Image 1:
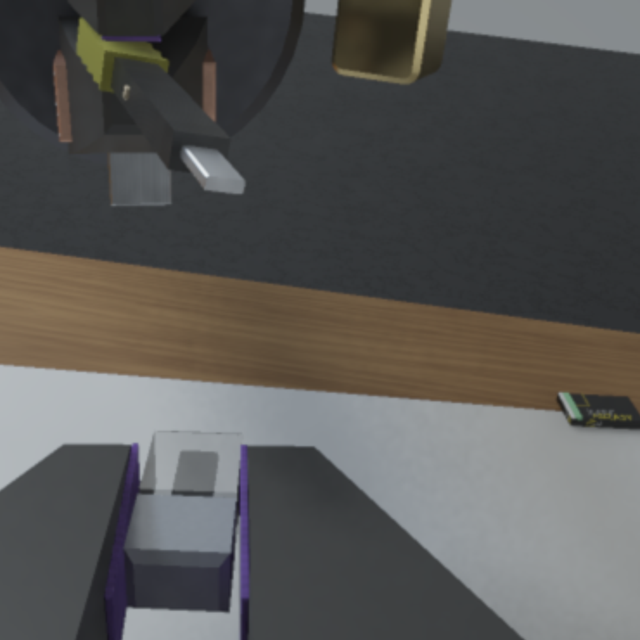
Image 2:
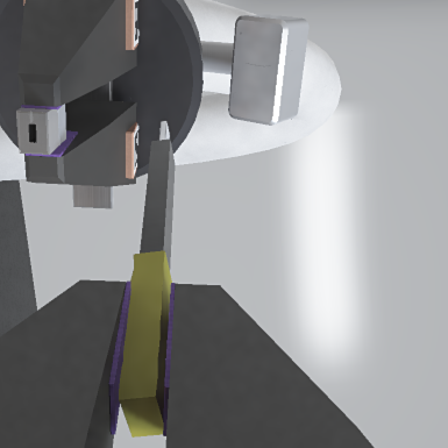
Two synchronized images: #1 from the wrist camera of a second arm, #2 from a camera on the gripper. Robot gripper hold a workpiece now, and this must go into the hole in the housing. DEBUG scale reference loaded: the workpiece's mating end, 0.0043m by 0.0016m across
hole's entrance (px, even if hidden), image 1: (199, 457)
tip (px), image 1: (224, 185)
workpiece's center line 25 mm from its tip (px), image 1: (175, 124)
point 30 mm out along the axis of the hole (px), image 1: (217, 348)
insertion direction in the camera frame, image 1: [-0.06, 0.51, -0.86]
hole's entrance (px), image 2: (32, 133)
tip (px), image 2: (165, 128)
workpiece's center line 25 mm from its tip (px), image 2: (161, 183)
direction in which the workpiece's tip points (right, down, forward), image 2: [-0.01, -0.67, 0.74]
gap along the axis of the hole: 1 mm
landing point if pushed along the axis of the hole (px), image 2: (165, 128)
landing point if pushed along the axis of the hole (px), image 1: (224, 187)
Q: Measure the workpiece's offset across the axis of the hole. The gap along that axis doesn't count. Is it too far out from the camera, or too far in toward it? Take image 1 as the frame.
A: Too far in toward the camera, 33 mm.
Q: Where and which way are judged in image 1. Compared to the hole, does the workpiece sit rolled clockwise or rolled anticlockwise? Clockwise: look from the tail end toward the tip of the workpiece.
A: anticlockwise
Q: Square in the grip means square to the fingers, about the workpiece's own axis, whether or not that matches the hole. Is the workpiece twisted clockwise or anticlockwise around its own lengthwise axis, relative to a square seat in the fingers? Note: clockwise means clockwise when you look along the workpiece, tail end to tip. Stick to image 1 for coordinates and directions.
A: anticlockwise
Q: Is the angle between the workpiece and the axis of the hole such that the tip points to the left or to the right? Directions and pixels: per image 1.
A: right
